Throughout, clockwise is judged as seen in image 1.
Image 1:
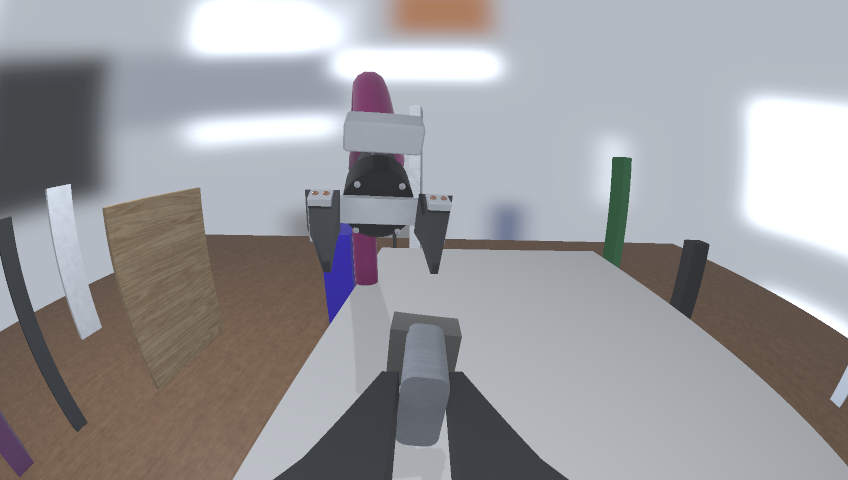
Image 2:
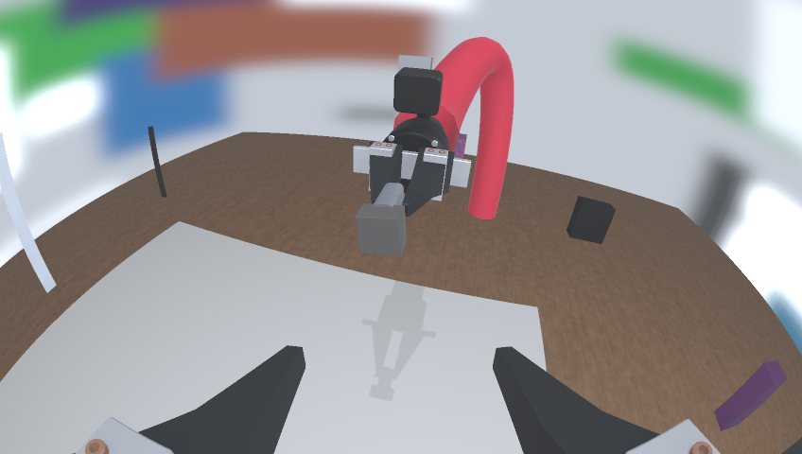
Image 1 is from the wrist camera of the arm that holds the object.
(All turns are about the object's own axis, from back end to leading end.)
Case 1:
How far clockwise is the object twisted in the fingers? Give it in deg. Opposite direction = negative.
6.8
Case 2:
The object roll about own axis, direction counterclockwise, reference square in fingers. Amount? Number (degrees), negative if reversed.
-6.8
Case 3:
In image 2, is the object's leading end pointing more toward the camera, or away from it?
Toward
